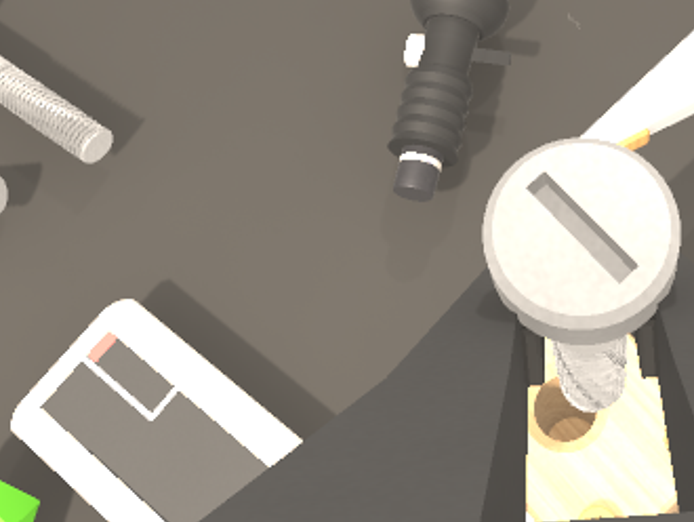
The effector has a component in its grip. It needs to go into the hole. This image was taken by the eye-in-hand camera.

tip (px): [592, 377]
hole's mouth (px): [564, 405]
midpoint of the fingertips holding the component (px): [585, 279]
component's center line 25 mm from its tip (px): [589, 335]
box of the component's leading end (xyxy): [560, 344, 624, 411]
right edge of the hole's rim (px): [596, 405]
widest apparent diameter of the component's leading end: 67 px
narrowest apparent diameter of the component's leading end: 65 px
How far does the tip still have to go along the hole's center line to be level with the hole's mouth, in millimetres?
Unclear when looking along the axis: about 8 to 29 mm. A look from the side would settle it.
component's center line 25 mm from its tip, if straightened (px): [589, 335]
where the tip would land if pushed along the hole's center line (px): [594, 409]
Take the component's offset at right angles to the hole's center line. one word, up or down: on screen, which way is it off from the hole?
down
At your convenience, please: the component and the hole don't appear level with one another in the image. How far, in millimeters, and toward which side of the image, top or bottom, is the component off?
Toward the bottom, 0.6 mm
